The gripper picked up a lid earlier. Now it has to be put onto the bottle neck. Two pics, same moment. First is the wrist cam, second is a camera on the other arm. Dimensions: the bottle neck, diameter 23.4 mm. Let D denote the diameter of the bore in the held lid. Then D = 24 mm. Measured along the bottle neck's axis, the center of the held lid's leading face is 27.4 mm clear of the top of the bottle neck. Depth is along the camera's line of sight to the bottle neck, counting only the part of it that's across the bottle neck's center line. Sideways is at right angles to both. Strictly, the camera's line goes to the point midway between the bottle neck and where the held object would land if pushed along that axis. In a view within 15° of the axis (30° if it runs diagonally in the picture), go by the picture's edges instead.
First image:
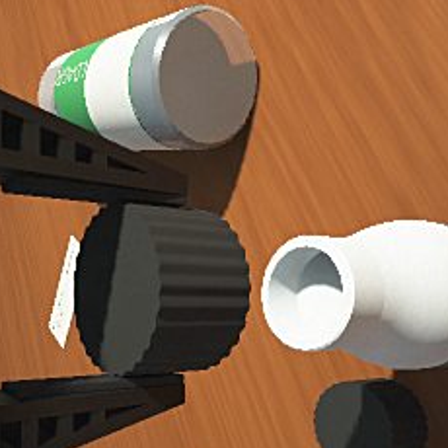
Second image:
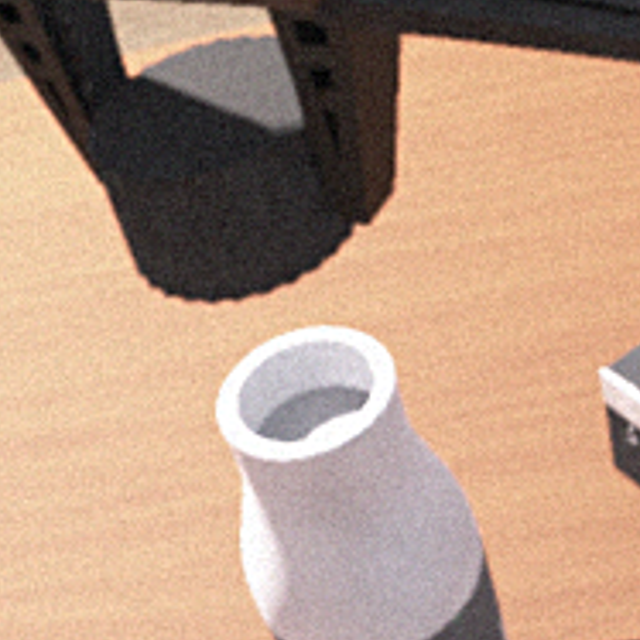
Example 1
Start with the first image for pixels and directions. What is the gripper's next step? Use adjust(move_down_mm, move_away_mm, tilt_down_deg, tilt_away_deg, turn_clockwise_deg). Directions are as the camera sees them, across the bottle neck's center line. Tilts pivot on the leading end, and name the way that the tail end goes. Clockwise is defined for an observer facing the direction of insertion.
adjust(0.2, 0.0, 0, 0, 0)
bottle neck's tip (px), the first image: x=302, y=293
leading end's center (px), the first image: x=194, y=290
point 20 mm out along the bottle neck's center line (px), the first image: x=226, y=292
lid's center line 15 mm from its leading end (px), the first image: x=121, y=289
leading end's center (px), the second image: x=247, y=223
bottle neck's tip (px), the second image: x=305, y=389
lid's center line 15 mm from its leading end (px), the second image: x=212, y=117
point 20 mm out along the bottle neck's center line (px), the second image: x=265, y=271
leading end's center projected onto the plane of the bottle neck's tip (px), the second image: x=303, y=388
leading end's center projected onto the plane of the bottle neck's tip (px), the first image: x=302, y=292
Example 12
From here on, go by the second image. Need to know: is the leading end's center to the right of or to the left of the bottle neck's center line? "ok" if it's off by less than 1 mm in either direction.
ok
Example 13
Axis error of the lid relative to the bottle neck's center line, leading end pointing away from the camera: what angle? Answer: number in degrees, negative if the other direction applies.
0
